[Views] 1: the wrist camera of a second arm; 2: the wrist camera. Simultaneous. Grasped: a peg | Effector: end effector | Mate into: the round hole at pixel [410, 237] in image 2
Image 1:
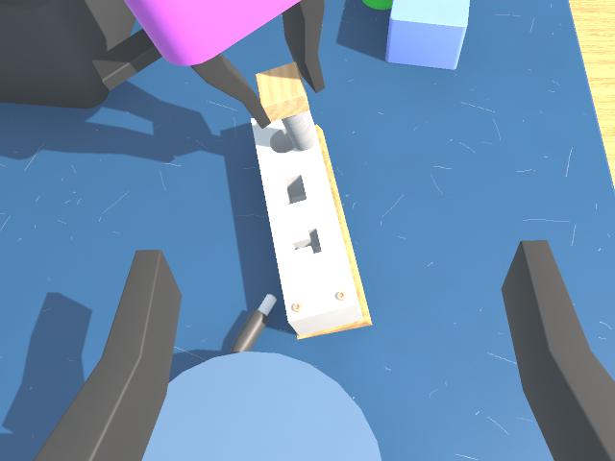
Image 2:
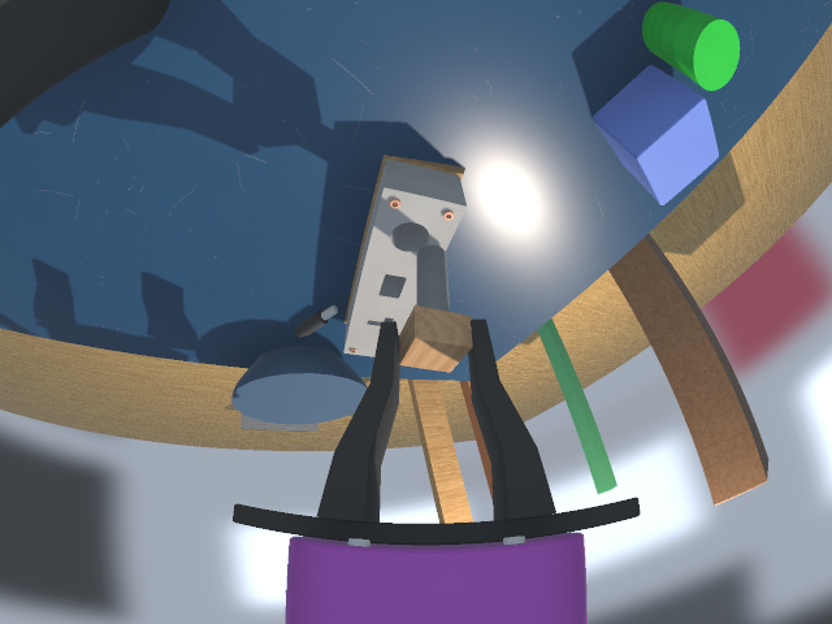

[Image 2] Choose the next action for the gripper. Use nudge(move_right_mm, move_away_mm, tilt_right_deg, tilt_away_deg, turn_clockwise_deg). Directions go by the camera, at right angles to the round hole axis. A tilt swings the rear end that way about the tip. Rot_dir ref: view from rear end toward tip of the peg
nudge(-8.3, -8.6, 2, -1, 0)
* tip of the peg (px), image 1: [304, 140]
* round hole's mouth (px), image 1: [284, 140]
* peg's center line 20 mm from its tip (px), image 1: [294, 118]
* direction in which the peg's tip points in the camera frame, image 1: [0.24, 0.40, 0.88]
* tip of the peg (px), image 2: [431, 255]
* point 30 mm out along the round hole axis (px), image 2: [411, 294]
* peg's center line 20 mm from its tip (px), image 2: [432, 293]
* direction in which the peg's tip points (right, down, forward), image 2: [0.01, -0.81, 0.59]
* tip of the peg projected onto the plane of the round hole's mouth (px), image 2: [431, 251]
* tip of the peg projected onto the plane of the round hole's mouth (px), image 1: [305, 143]
